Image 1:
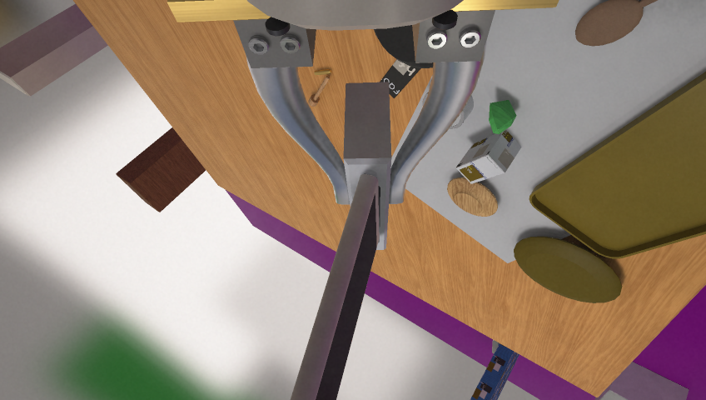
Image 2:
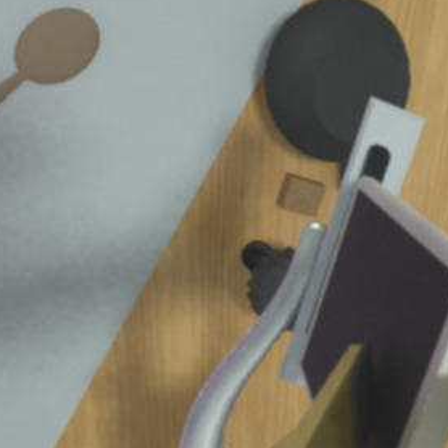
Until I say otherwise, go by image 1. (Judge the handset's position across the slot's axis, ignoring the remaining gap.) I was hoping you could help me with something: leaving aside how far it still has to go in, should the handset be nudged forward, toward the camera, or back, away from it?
back
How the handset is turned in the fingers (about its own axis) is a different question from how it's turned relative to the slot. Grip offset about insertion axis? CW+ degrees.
+22°
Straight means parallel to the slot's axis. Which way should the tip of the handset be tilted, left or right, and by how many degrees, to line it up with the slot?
Left, 15 degrees
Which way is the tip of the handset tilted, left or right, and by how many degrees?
Right, 15 degrees
